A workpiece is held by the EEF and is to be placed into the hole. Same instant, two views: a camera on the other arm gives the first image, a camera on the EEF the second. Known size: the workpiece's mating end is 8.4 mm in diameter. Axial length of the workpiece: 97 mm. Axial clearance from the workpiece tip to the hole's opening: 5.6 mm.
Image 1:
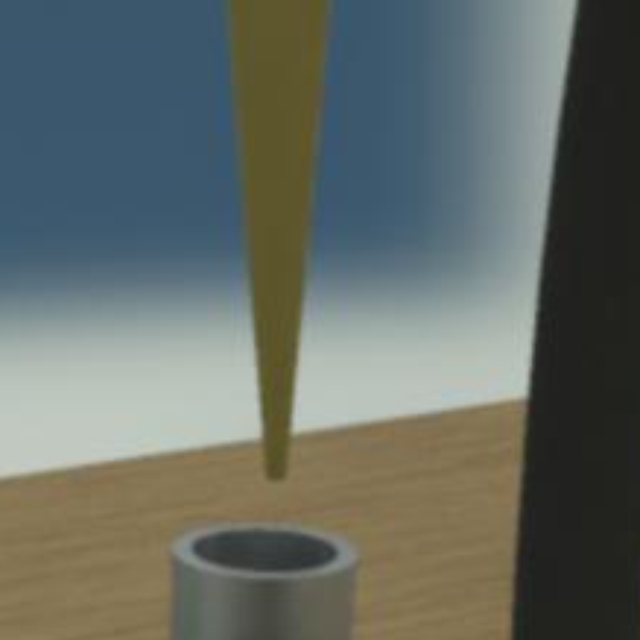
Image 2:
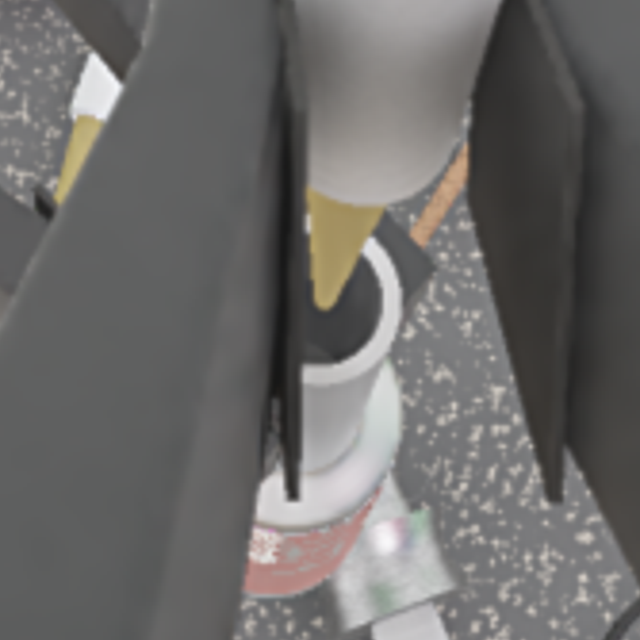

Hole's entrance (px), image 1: [264, 549]
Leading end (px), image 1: [276, 477]
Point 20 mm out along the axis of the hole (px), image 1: [274, 295]
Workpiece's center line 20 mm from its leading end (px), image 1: [277, 220]
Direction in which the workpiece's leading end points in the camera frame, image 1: [0.04, 0.95, 0.32]
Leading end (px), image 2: [324, 298]
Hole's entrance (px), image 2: [316, 297]
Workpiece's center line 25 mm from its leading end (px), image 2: [345, 198]
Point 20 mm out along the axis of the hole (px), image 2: [332, 234]
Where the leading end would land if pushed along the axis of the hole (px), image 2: [320, 314]
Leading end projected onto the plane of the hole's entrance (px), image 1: [273, 545]

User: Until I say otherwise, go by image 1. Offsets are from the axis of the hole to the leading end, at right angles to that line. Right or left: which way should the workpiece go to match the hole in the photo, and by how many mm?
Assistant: Left, 0.7 mm

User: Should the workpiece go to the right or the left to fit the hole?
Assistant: It should go to the left.

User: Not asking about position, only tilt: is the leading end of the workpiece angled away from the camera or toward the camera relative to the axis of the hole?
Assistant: Away

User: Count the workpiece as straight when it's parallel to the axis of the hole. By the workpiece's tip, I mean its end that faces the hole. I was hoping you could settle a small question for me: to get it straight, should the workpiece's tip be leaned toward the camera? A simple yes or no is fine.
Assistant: Yes

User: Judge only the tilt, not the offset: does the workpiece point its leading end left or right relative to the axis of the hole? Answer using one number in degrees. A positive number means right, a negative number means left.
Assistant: 2

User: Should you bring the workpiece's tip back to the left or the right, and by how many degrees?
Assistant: The left, 2°

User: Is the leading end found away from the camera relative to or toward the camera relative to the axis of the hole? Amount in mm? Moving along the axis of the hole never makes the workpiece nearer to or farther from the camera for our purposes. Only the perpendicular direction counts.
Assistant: 1.3 mm away
